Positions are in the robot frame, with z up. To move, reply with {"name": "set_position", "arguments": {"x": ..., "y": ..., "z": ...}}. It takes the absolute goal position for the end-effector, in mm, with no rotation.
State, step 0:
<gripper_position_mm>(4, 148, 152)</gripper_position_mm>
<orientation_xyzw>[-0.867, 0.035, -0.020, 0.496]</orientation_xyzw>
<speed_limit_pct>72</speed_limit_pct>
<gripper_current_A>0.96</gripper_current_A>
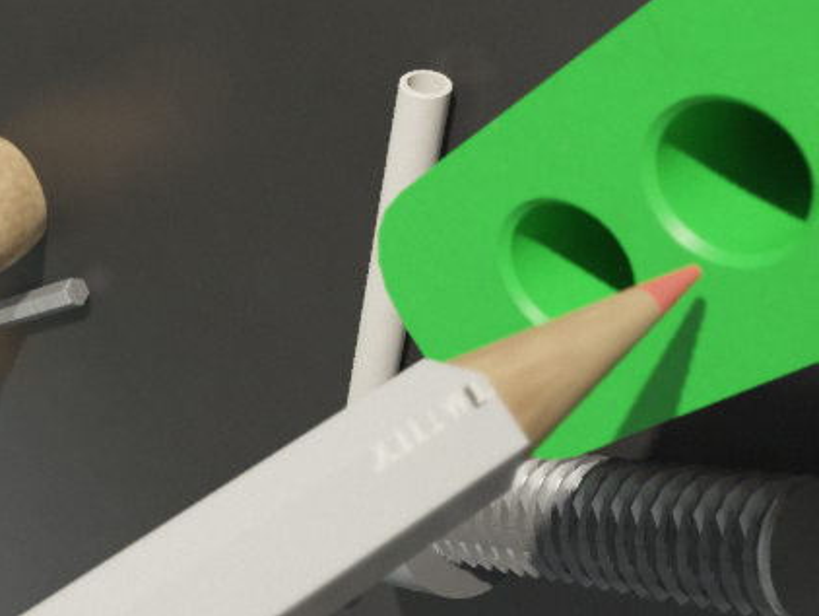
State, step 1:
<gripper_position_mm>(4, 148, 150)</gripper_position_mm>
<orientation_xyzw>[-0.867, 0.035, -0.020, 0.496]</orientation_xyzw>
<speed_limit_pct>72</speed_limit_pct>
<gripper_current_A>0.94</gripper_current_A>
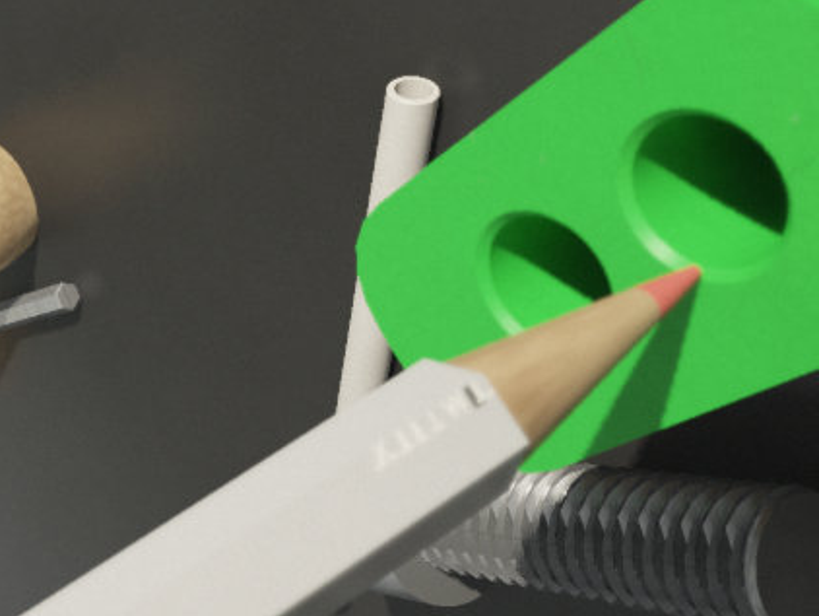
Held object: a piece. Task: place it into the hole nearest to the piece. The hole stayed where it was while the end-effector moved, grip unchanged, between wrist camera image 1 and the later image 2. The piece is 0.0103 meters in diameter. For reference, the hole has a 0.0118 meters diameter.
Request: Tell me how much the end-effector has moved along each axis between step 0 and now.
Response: (0, 0, -2)
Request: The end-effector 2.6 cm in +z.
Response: {"name": "set_position", "arguments": {"x": 4, "y": 148, "z": 176}}
